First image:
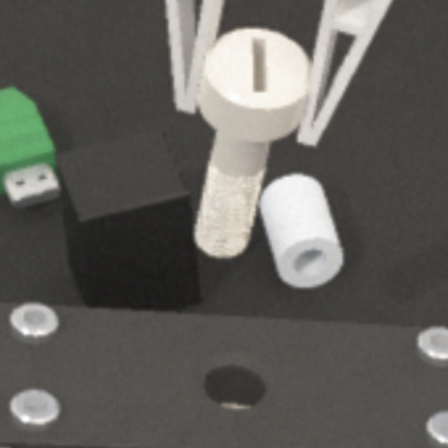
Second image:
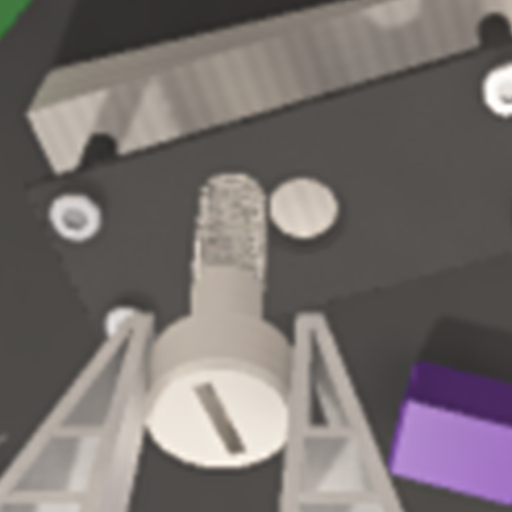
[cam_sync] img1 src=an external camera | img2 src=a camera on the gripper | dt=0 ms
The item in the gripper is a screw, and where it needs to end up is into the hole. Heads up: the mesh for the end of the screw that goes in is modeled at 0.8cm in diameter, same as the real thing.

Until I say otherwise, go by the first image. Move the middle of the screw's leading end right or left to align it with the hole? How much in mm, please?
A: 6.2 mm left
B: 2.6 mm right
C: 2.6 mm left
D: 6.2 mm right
D
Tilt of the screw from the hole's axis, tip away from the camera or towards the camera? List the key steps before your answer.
Tip at (221, 237)
30 mm back along its center line: (251, 104)
If it were straight, that would be at (251, 81)
The difference has a component of 20.0 px towards the camera
At about 4.37 px/mm, that's 20.0 / 4.37 = 4.6 mm
Its back end leans asin(4.6 / 30) = 9° that way, so its tip points away from the camera
=> away
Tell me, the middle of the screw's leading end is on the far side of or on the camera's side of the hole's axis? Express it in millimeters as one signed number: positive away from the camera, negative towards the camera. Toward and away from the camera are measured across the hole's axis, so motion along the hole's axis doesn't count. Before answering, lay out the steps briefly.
The first image: tip at (221, 237), hole at (235, 382)
The second image: tip at (232, 199), hole at (302, 213)
Let g be the gap along the axis, d the offset away from the first image's camera, and s the offset to the right in the first image
s ≈ -6.2 mm
In the first image it looks 20.4 mm out along the axis: 0.74 g + 0.68 d = 20.4
In the second image it looks -0.9 mm out along the axis: 0.45 g - 0.87 d - 0.2 s = -0.9
Solving: g = 17.2 mm, d = 11.3 mm
=> 11.3
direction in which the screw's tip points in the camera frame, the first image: [-0.28, 0.70, 0.66]
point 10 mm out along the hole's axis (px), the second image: (300, 247)
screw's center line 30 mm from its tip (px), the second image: (223, 364)
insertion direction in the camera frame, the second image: [0.00, -0.56, 0.83]
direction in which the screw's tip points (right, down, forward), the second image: [-0.04, -0.68, 0.74]
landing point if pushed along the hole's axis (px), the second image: (242, 141)
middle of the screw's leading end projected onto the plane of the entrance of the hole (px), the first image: (204, 324)
